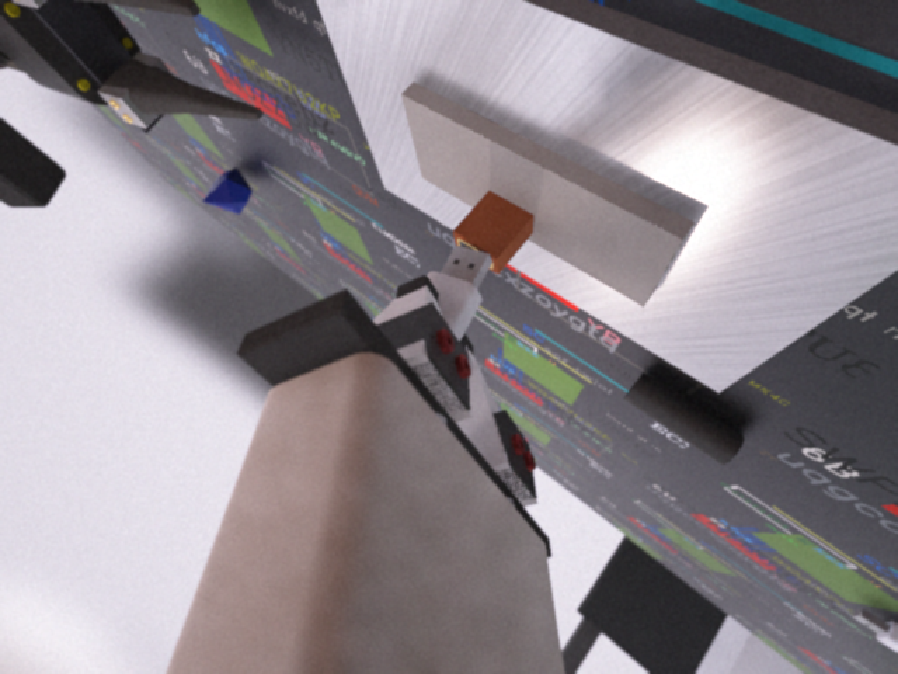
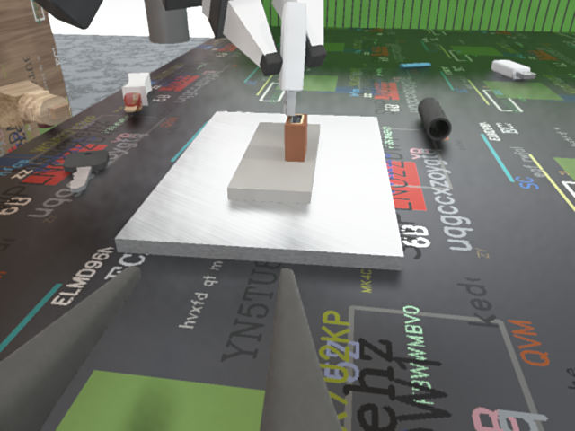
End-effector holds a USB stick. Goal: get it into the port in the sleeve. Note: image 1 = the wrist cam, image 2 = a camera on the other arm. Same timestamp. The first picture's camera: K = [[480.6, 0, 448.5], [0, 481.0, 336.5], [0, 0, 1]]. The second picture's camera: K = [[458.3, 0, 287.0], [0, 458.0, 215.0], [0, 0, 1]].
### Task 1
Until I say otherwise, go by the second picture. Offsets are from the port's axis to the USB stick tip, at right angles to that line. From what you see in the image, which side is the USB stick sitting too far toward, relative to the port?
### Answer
The left

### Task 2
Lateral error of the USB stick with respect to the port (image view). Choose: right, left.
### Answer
Left

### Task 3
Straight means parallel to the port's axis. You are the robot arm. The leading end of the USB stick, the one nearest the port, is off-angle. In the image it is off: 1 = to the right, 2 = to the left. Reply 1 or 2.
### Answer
2

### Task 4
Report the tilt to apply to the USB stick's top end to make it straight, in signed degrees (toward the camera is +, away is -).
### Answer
+10°

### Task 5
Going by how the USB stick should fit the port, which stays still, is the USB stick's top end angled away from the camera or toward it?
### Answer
The top end is angled 10 degrees away from the camera.

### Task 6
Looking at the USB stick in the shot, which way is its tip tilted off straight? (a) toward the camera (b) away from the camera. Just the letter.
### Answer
a

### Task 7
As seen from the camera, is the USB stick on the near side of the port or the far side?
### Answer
far
